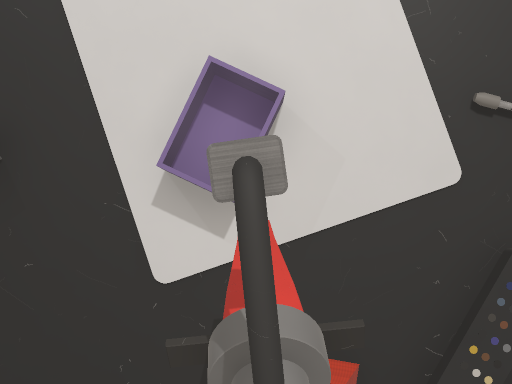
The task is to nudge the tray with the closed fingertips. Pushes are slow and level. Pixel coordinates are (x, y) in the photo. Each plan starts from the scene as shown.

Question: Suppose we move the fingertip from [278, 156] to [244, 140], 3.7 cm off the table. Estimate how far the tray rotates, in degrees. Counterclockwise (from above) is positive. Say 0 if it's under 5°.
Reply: 0

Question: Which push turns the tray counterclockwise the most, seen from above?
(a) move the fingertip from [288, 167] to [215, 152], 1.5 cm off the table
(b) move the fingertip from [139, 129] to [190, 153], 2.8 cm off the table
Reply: (b)

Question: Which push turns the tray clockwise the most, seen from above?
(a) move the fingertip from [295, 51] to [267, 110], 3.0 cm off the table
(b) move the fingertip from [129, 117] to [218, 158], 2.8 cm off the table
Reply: (a)

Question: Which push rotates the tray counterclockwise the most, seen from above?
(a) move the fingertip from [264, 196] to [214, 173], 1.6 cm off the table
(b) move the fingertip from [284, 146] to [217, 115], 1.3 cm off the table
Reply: (b)
